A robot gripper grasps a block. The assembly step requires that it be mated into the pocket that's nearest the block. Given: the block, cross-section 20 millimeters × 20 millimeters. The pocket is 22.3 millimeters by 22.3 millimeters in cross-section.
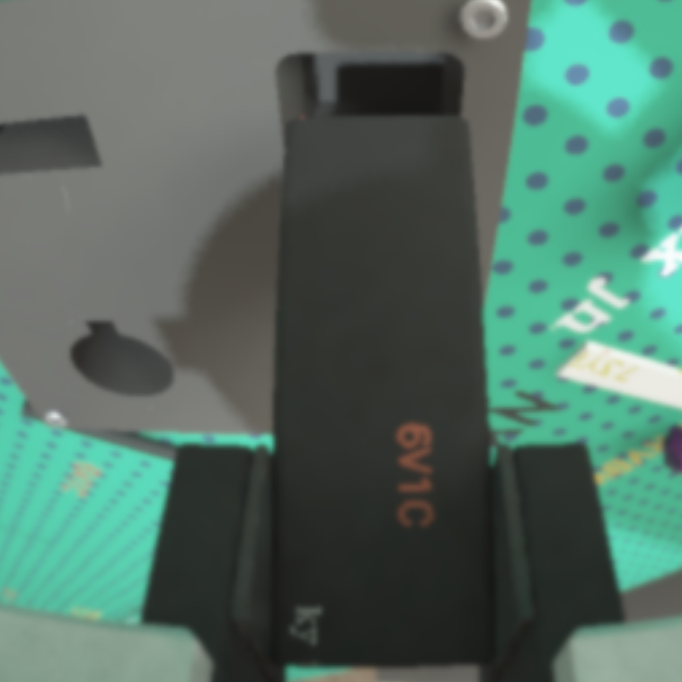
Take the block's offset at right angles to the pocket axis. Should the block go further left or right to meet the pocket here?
left
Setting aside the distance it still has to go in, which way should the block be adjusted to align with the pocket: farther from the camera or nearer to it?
Nearer
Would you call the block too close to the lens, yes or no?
No
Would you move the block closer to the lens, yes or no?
Yes
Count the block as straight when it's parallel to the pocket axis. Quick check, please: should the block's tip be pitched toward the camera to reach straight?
No
